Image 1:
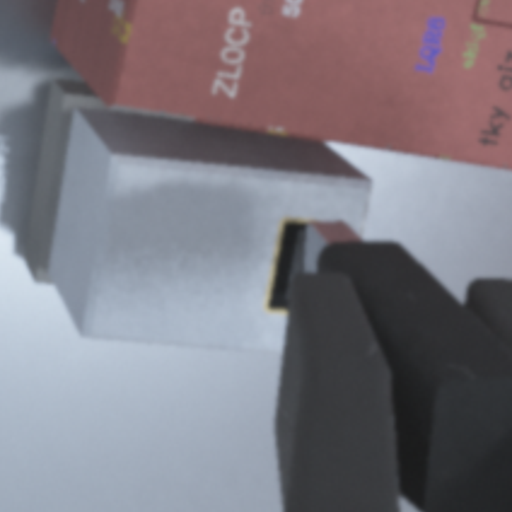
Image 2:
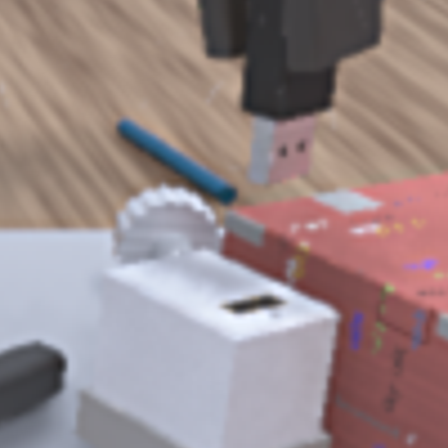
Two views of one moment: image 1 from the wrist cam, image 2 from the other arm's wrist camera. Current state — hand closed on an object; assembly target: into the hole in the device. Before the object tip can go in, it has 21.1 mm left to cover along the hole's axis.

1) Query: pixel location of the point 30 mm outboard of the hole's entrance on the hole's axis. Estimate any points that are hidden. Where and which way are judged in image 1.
(380, 359)
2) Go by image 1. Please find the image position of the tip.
(322, 268)
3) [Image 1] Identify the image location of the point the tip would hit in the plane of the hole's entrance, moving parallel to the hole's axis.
(265, 211)
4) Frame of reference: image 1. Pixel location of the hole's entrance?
(292, 266)
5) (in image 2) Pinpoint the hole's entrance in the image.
(253, 304)
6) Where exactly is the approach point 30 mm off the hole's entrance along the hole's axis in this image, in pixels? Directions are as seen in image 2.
(277, 141)
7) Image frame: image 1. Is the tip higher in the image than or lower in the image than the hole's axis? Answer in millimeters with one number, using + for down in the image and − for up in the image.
-7.7
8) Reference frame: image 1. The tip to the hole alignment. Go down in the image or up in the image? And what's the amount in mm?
7.7 mm down
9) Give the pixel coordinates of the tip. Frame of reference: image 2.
(278, 177)
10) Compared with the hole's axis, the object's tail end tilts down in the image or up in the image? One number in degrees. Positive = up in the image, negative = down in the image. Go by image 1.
-1
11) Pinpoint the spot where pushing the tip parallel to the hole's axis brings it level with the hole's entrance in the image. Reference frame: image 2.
(262, 288)
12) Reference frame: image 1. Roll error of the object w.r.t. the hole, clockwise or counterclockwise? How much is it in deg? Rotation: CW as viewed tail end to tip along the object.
7° counterclockwise
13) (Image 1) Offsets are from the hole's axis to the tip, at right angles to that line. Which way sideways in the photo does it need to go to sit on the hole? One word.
right
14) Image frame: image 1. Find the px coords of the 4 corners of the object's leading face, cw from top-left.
(307, 219), (345, 219), (336, 316), (299, 317)
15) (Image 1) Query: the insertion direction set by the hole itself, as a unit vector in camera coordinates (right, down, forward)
[-0.12, -0.24, 0.96]
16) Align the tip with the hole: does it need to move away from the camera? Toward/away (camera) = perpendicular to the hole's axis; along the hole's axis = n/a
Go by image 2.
no
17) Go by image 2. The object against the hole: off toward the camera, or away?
away
